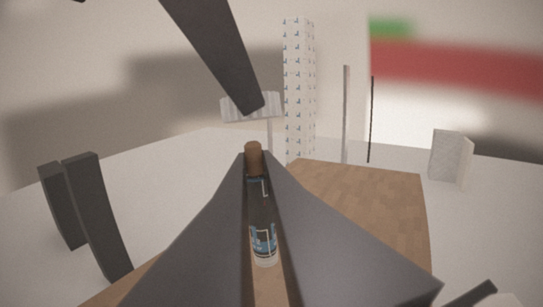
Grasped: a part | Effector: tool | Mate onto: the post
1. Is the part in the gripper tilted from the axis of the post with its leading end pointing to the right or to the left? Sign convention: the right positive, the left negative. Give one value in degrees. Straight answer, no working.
1

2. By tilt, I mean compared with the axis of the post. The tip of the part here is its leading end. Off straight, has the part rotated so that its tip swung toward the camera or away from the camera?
Toward the camera

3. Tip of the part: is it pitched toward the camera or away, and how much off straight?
Toward, 12°

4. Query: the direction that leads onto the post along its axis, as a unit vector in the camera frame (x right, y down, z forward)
[0.08, 0.95, 0.29]

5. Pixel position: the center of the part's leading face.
(252, 119)

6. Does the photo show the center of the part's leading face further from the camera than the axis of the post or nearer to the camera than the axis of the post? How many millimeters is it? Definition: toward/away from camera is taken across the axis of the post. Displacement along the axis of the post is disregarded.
Unclear from this view: somewhere between 2.0 mm nearer and 10.0 mm further. I'd look again from closer, or from another side.

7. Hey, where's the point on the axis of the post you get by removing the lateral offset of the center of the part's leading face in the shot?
(249, 119)

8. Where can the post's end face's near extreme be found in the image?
(252, 143)

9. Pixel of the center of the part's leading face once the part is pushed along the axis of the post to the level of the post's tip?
(254, 141)

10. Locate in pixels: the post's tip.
(252, 141)

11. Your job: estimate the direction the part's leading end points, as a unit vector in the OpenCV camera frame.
[0.12, 0.99, 0.10]
